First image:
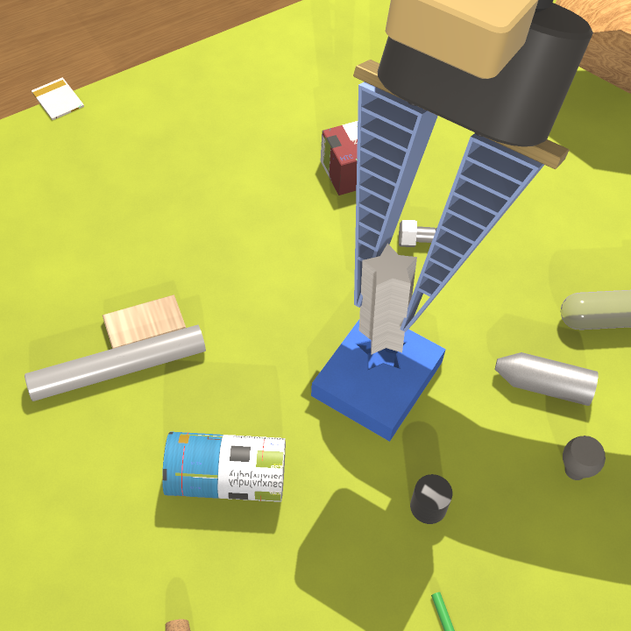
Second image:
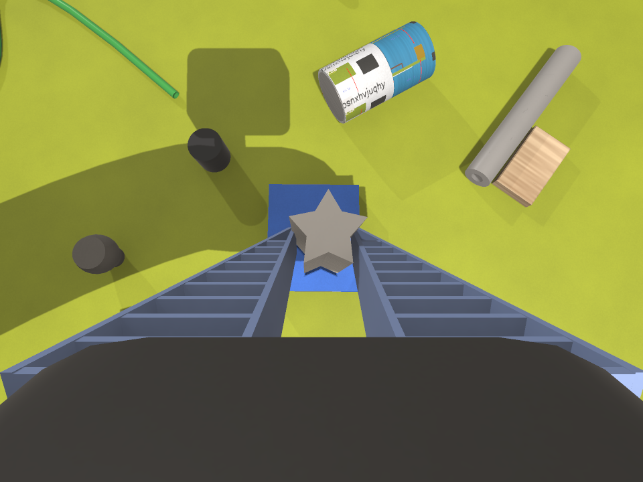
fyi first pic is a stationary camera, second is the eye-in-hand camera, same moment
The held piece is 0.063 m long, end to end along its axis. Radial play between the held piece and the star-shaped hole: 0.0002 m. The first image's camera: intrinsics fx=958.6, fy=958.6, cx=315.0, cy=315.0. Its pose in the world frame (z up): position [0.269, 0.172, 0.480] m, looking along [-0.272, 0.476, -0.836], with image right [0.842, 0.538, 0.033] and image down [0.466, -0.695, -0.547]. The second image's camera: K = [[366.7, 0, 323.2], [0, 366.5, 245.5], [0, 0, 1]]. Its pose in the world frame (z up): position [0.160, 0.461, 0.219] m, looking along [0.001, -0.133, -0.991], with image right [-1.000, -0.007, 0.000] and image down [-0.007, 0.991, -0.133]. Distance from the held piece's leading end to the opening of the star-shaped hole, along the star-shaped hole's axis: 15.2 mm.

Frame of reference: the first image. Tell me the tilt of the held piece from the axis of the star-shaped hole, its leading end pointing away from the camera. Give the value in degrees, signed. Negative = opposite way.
-1

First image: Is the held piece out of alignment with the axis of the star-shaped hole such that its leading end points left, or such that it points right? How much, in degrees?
Right, 3°

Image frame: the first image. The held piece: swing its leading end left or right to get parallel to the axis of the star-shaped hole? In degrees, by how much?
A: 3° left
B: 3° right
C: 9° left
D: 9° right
A
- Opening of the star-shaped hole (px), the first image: [381, 349]
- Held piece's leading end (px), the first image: [384, 335]
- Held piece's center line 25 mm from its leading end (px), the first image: [386, 309]
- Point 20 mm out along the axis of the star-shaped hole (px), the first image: [385, 331]
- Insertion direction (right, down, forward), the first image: [-0.03, 0.55, 0.84]
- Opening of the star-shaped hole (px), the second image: [320, 253]
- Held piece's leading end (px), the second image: [320, 250]
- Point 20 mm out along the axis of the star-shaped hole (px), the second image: [320, 249]
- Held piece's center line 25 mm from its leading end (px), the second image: [323, 244]
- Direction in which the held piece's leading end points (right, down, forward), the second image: [-0.05, 0.13, 0.99]
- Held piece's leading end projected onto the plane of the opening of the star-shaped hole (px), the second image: [320, 253]
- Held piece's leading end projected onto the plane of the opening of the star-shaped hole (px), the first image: [381, 350]
